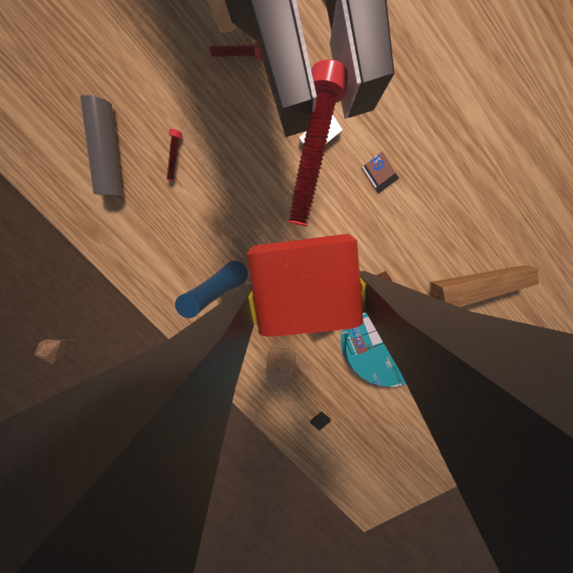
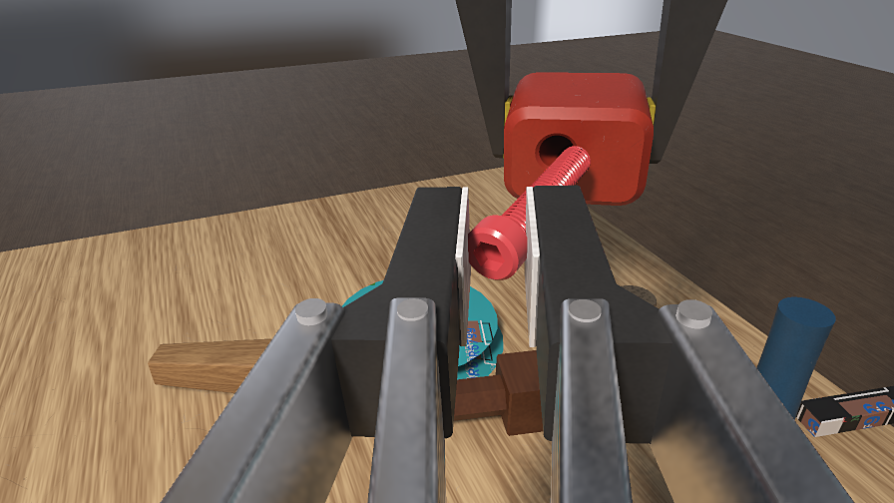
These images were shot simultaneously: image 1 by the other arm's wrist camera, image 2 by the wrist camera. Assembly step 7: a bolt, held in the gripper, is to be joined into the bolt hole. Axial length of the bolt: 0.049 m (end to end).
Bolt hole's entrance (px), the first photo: [313, 238]
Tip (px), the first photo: [297, 224]
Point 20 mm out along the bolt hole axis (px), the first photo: [307, 181]
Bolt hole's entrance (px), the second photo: [556, 153]
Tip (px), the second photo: [576, 159]
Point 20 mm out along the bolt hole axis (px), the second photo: [552, 187]
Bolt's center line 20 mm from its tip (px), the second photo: [546, 193]
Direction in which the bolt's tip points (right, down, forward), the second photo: [0.51, -0.51, 0.69]
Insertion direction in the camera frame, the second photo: [0.20, -0.56, 0.81]
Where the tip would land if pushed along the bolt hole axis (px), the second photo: [577, 150]
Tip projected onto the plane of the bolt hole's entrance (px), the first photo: [299, 240]
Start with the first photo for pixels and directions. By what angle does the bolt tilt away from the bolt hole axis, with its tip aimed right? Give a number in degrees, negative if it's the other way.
-19
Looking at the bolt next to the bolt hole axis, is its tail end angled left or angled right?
Right
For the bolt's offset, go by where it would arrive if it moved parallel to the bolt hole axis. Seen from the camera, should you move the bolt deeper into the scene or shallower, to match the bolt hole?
Deeper
